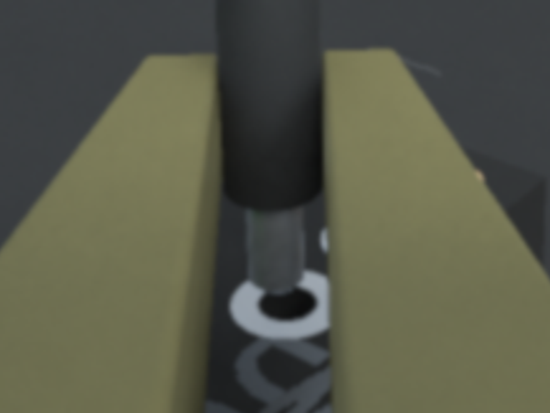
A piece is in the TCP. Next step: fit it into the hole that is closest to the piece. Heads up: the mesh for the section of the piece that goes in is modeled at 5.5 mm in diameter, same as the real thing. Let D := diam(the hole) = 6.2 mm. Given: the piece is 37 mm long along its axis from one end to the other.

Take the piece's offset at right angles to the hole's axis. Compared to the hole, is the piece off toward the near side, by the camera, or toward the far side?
Toward the near side, 3.4 mm.

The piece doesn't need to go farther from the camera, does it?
Yes, it does.

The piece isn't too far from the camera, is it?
No, it isn't.

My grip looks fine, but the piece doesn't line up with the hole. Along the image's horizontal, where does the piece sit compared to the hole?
To the left of it.
